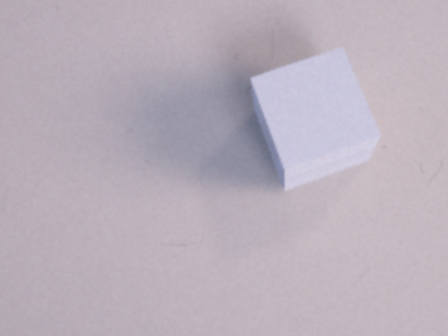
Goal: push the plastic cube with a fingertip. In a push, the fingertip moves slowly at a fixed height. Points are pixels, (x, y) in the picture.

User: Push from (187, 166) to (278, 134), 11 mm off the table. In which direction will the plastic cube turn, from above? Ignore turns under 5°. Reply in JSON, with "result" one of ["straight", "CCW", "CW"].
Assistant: {"result": "straight"}
